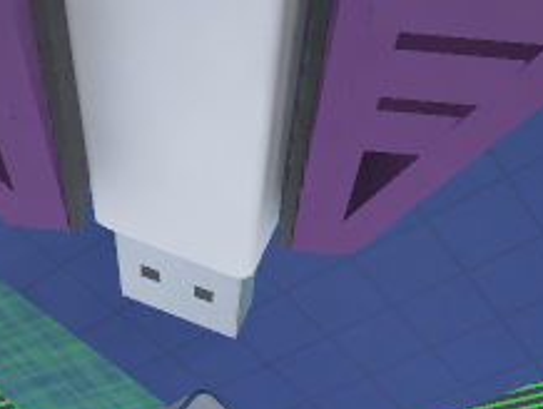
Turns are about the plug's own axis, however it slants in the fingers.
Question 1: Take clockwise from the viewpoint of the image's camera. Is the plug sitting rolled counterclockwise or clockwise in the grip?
clockwise
